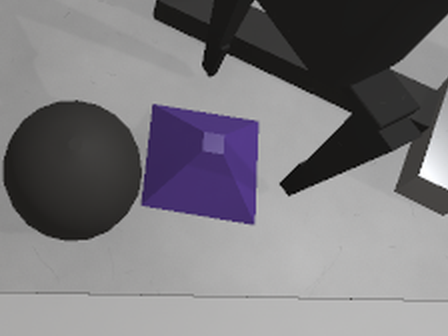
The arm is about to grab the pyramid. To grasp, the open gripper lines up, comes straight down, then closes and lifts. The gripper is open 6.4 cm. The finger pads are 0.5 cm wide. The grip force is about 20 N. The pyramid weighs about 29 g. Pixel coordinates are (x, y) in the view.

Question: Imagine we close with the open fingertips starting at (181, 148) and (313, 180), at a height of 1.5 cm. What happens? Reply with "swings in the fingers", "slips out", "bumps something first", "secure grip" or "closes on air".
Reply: bumps something first
